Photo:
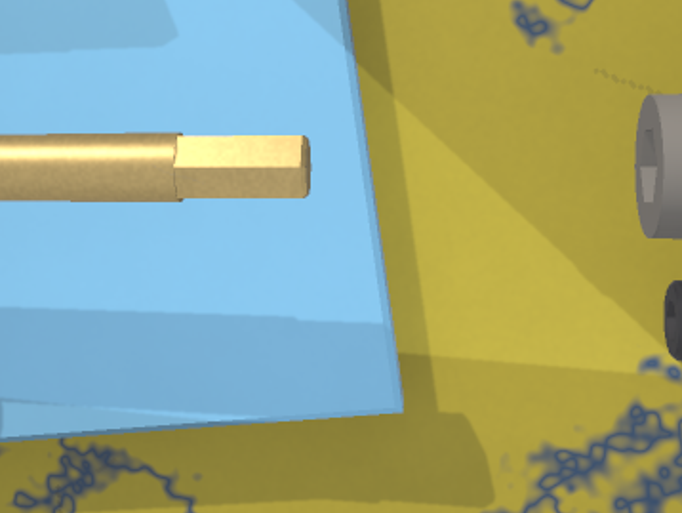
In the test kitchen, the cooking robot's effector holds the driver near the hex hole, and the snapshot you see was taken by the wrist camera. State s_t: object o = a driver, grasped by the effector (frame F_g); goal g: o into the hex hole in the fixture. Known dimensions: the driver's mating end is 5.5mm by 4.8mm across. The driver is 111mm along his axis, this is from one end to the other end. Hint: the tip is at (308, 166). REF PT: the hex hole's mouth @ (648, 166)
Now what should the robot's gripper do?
It's lined up and straight, so guide it straight in.
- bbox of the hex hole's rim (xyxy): [640, 129, 656, 203]
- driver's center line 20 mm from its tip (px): (61, 167)
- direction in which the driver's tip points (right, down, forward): [0.96, 0.00, -0.27]
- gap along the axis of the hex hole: 24 mm
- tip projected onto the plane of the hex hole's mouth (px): (648, 166)
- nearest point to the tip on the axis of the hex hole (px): (308, 166)
